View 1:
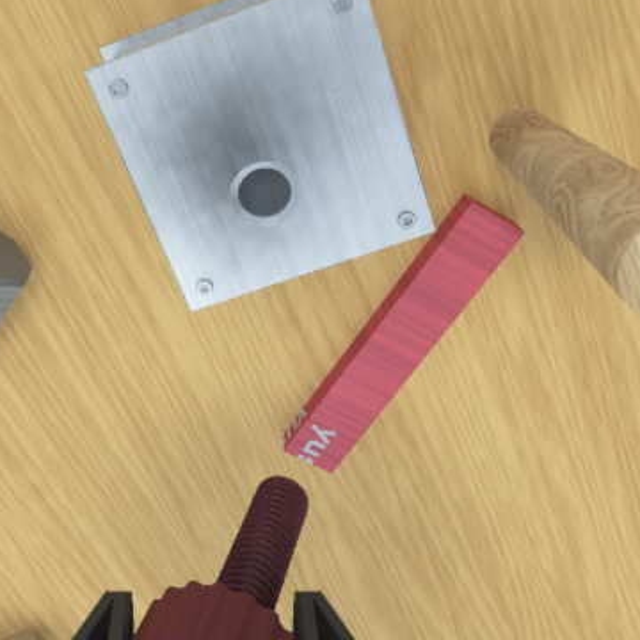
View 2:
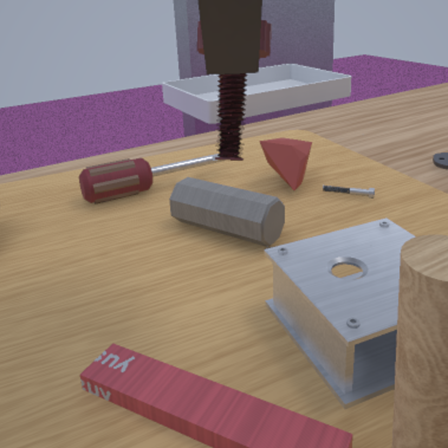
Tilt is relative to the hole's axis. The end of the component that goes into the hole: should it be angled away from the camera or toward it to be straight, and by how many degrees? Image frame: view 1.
Toward the camera, 8°

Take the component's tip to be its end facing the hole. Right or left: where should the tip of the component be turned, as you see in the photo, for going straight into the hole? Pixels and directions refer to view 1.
left

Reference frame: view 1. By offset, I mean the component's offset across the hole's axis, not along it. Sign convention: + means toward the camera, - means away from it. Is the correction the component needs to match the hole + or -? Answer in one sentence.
The correction is +.
